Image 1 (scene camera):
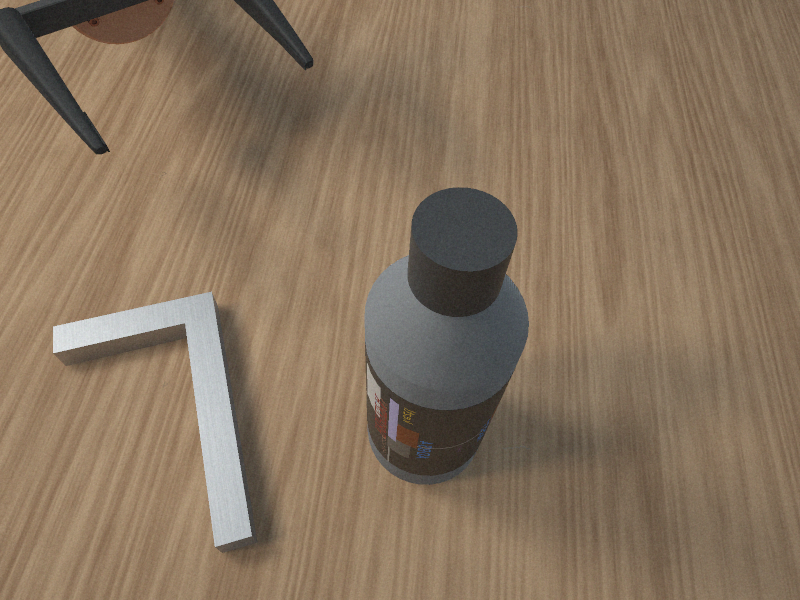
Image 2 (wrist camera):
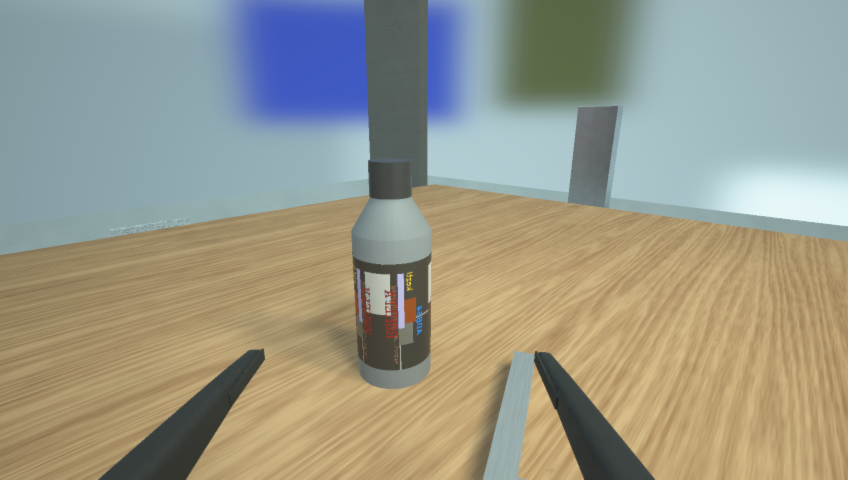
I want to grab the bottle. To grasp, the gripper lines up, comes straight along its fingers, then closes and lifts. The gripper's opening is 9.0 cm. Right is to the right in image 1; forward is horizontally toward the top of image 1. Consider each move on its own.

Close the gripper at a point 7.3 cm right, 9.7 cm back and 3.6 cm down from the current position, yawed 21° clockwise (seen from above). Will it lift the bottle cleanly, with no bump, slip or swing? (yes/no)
no

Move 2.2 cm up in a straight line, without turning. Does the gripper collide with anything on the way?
No

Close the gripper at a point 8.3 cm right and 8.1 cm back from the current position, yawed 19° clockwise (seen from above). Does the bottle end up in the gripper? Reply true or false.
false

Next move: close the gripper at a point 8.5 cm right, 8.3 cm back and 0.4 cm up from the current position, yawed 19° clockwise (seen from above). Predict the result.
It slips out as the fingers close.

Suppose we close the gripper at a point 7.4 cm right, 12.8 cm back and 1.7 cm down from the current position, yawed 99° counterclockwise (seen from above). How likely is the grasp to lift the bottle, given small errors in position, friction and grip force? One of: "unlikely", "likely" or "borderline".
unlikely

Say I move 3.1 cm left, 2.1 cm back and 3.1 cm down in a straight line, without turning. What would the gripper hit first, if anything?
Nothing

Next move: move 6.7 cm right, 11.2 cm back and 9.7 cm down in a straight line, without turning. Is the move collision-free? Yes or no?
No

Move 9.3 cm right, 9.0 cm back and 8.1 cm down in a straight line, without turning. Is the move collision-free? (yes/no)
no
